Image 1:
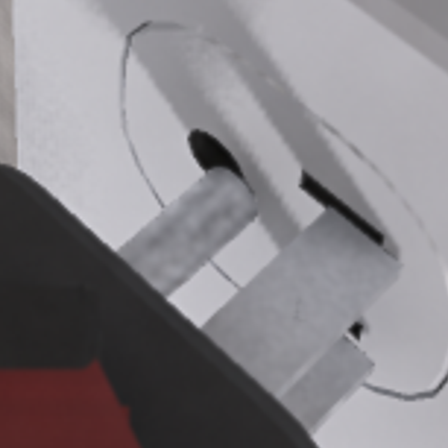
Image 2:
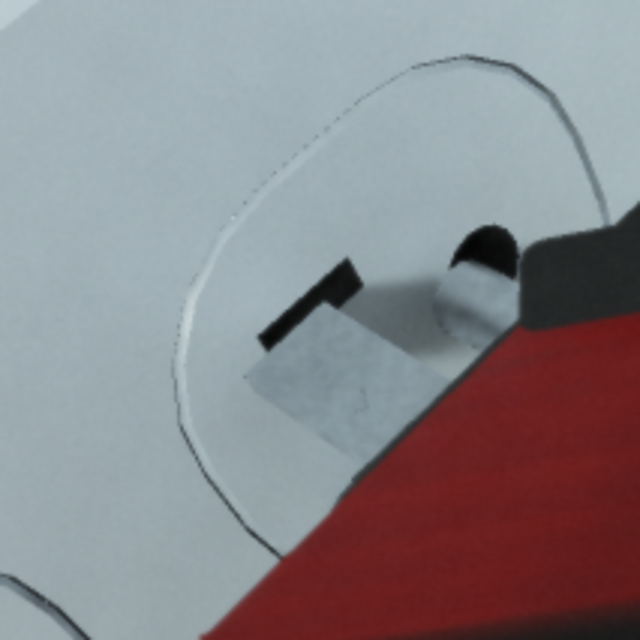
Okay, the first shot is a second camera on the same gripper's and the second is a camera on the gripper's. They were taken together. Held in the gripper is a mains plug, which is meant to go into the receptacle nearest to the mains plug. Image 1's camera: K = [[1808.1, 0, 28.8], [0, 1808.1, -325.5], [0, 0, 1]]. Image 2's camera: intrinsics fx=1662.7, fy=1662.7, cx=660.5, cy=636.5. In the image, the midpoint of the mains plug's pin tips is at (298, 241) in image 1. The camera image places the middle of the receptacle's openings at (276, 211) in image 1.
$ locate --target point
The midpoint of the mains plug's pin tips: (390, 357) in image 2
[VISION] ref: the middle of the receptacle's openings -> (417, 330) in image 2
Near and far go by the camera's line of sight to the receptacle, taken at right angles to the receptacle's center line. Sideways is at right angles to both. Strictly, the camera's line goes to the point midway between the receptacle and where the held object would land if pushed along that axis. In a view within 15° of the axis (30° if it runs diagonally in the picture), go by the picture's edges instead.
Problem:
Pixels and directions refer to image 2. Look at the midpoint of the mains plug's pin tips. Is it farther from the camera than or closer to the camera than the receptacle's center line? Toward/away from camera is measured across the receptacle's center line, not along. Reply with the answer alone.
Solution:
closer
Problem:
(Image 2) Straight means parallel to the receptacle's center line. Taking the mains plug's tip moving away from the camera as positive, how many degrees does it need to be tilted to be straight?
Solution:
4°
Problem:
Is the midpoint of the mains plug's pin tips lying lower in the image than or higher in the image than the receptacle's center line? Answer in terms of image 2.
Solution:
lower
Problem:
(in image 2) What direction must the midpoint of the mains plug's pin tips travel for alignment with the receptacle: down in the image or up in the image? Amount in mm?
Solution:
2 mm up
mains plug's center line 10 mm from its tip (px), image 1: (205, 328)
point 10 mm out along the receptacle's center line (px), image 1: (184, 301)
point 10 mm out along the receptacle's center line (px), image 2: (522, 390)
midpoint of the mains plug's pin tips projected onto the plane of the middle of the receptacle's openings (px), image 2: (385, 354)
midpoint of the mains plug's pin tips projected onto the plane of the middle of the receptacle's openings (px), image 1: (303, 236)
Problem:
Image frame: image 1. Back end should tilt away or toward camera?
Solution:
away
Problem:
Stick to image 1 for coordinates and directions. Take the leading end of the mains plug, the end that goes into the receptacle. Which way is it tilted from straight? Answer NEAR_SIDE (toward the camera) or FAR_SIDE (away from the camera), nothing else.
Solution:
FAR_SIDE
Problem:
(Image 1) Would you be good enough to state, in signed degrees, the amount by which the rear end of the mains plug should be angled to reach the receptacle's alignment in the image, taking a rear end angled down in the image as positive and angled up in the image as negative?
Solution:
+2°
